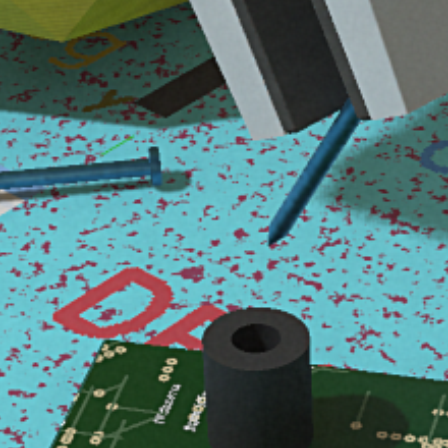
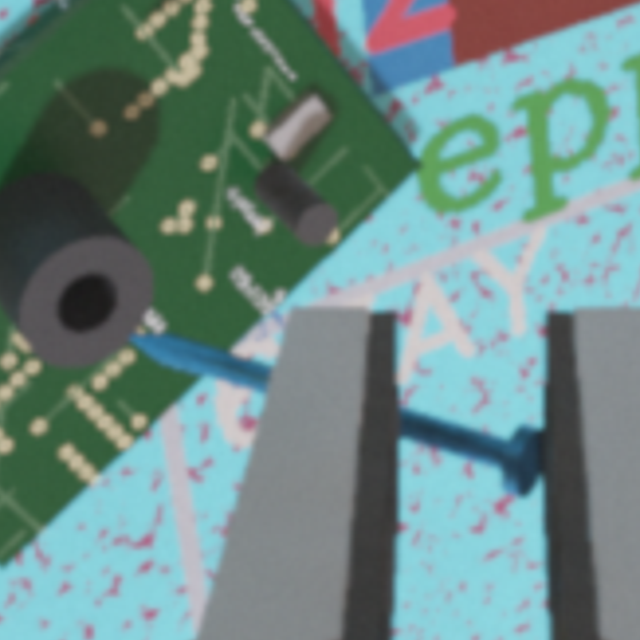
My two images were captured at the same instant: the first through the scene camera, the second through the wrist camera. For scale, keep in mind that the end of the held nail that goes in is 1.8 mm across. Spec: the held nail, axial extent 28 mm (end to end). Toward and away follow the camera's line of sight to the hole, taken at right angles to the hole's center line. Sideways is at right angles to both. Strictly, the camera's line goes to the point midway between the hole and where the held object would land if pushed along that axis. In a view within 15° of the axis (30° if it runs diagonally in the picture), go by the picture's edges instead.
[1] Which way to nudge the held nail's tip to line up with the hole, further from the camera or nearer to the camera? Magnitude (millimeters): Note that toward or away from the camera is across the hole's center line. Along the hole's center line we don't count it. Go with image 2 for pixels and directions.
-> 2.0 mm further

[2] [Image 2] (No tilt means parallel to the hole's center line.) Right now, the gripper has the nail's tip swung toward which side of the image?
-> Left

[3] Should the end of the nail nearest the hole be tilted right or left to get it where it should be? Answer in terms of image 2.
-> right
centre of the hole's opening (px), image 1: [256, 338]
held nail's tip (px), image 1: [268, 244]
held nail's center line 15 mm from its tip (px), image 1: [328, 150]
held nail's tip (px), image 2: [130, 336]
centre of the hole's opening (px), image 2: [87, 302]
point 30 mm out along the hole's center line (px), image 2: [277, 552]
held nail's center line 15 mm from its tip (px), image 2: [331, 400]
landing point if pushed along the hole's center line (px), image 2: [83, 275]
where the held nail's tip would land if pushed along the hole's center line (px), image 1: [272, 327]
